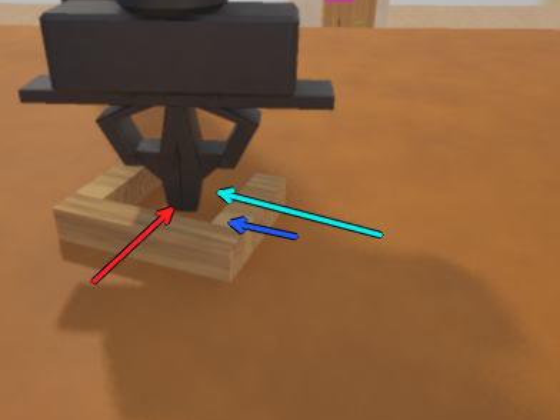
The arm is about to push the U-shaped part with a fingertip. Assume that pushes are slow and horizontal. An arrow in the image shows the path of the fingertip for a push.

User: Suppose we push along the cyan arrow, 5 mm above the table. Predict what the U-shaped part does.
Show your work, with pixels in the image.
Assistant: The push goes from [380, 234] to [220, 192].
In the image, it goes mostly left.
The center of mass is at [168, 215]. Projected to the push's height, it's at [168, 221].
The push's line passes above the center of mass.
Pushing left, above the center of mass, turns it counterclockwise.
Answer: It slides, and turns counterclockwise by about 30° (seen from above).
